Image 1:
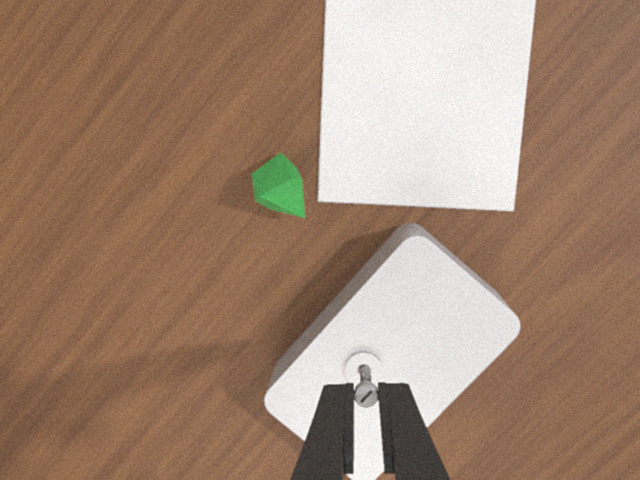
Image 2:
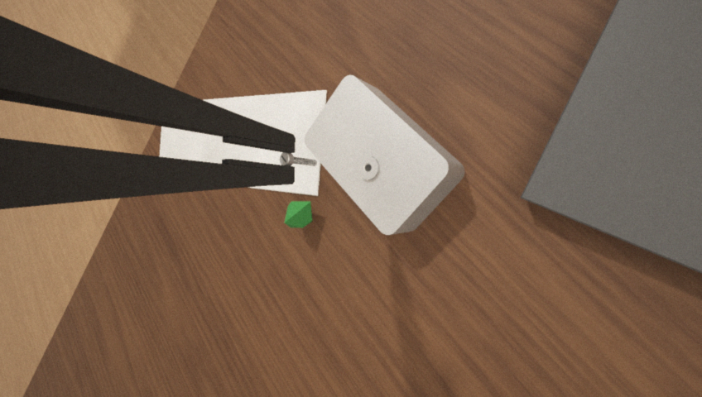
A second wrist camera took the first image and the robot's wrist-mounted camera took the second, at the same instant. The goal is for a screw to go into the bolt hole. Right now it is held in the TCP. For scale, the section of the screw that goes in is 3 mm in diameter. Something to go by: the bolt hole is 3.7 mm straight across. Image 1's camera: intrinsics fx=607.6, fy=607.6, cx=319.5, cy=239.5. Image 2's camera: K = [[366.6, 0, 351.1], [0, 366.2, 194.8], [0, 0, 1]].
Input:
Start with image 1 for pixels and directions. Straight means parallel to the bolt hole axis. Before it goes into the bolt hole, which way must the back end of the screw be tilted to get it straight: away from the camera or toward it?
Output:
The back end must be tilted 4.1° away from the camera.

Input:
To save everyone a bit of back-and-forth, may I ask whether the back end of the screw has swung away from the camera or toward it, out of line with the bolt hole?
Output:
Toward

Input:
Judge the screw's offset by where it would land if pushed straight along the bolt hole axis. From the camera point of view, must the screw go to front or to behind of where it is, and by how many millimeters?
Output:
To behind, 11.3 mm

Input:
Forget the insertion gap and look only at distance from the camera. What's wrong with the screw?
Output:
Too close to the camera.

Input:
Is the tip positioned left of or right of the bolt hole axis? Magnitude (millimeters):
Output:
right, 0.4 mm

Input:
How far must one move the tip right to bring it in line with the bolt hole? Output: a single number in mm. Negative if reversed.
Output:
-0.4
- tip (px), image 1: (365, 370)
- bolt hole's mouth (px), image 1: (363, 370)
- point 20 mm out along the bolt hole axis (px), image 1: (364, 399)
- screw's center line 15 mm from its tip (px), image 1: (366, 391)
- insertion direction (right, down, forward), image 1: [0.06, -0.19, 0.98]
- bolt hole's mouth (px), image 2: (367, 167)
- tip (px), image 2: (314, 162)
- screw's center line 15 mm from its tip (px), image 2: (289, 159)
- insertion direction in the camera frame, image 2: [0.55, 0.02, 0.84]
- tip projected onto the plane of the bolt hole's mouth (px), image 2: (348, 167)
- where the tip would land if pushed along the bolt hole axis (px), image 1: (364, 336)

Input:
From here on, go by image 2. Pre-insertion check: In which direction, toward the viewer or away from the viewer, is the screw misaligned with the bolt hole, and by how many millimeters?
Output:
Away from the viewer, 11.2 mm
